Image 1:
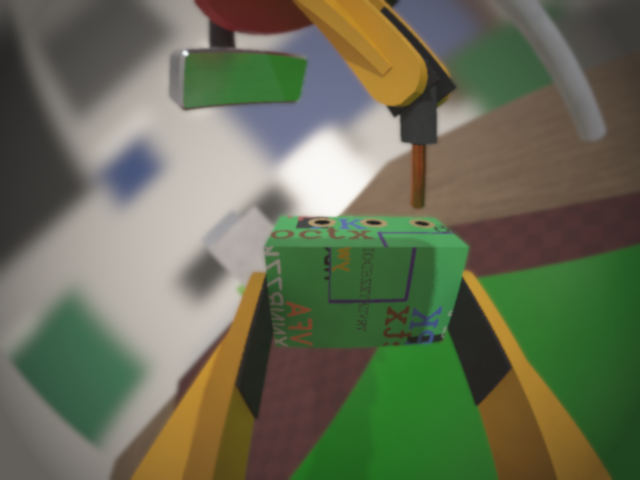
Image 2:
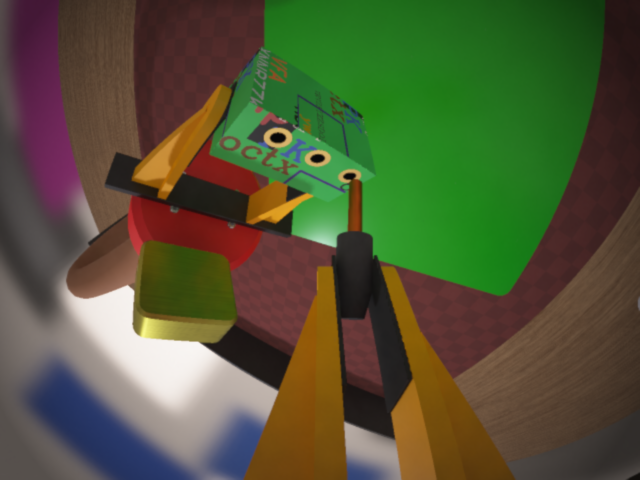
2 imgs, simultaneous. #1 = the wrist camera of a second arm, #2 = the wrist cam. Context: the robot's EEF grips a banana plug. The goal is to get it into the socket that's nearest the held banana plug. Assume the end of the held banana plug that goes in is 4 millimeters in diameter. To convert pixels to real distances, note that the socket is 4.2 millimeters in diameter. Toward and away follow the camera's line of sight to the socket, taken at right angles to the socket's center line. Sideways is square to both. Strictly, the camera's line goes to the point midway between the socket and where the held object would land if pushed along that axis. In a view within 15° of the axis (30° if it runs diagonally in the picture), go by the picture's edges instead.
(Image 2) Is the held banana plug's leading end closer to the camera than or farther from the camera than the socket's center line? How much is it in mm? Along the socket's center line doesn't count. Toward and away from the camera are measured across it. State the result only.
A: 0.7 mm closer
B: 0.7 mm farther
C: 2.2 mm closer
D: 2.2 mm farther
C
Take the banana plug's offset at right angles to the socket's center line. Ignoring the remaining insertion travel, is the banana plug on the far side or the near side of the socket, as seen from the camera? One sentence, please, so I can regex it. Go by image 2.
It is on the near side.
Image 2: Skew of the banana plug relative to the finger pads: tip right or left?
right
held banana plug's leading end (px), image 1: (417, 207)
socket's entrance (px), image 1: (422, 223)
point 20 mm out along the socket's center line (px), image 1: (428, 149)
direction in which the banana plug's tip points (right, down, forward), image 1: [0.10, 0.88, 0.46]
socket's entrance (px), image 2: (349, 176)
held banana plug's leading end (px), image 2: (355, 181)
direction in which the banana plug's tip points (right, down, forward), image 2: [0.07, -0.93, 0.36]
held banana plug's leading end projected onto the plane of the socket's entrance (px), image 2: (354, 171)
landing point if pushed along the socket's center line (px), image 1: (416, 220)
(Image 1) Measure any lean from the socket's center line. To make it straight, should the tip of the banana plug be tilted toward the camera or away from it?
The tip should be tilted 7° toward the camera.
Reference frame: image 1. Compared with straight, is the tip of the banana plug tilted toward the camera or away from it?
The tip is tilted 7° away from the camera.
